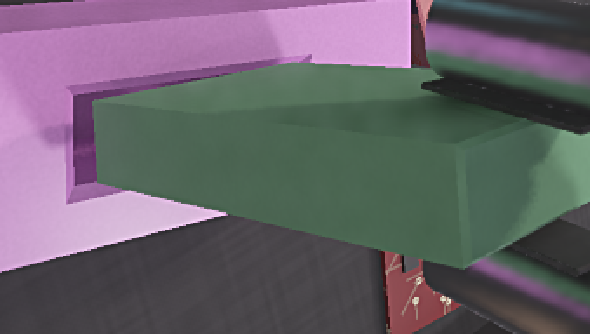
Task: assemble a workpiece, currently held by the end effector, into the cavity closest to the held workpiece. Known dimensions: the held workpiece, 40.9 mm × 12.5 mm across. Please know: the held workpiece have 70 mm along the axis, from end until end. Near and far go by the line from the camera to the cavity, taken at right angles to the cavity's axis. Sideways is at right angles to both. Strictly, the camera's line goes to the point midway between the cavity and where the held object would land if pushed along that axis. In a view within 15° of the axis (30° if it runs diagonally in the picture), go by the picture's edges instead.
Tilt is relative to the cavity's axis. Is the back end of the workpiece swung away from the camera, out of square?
Yes
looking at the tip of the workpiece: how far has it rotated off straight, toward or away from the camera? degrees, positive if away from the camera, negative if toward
-5°
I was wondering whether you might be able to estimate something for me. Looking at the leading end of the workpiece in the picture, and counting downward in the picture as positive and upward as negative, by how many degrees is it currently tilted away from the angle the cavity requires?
+9°
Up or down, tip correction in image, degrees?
Up 9°
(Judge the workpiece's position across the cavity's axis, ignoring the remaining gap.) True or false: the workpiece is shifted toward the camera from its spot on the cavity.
True
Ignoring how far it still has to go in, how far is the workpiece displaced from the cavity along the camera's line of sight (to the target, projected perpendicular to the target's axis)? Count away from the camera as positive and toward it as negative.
-2.8 mm
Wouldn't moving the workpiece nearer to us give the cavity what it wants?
No
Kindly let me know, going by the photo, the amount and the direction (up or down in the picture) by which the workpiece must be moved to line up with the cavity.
Down, 1.1 mm
